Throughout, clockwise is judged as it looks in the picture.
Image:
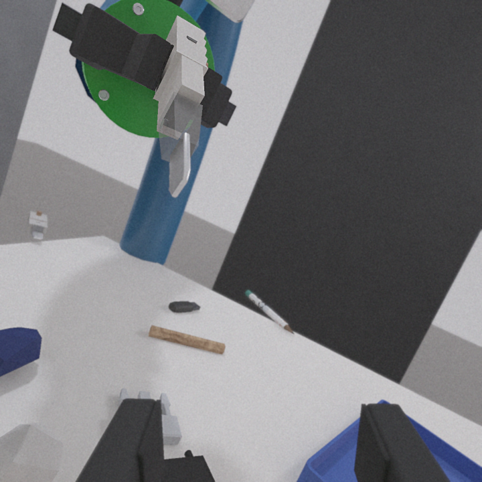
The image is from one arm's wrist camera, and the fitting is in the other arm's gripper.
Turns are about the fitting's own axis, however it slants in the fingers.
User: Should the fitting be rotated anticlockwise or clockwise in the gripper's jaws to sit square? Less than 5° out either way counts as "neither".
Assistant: neither
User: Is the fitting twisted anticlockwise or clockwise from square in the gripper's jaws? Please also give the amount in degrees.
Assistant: 3° anticlockwise
